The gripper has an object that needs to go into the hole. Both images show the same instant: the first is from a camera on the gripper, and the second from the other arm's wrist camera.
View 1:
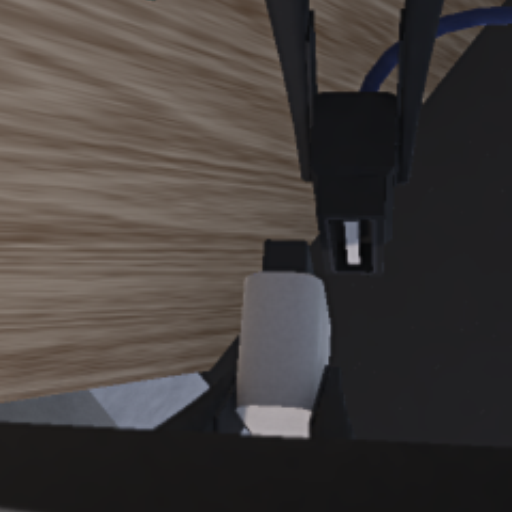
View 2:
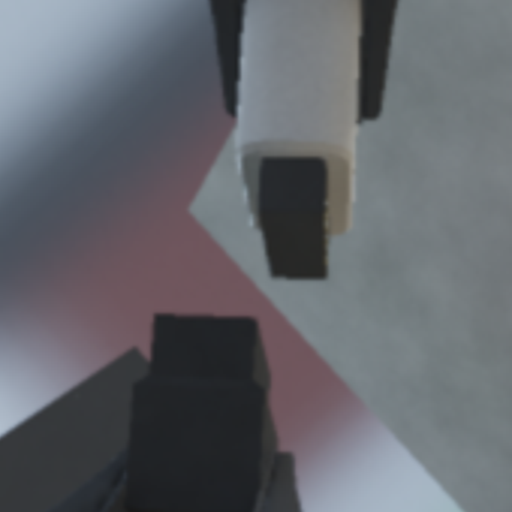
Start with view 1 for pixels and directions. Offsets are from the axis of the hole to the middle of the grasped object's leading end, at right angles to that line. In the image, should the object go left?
No
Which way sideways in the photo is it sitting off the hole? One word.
left
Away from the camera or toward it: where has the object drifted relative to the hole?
Toward it
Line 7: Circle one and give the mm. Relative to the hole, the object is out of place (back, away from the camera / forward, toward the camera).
Forward, toward the camera, 12.5 mm
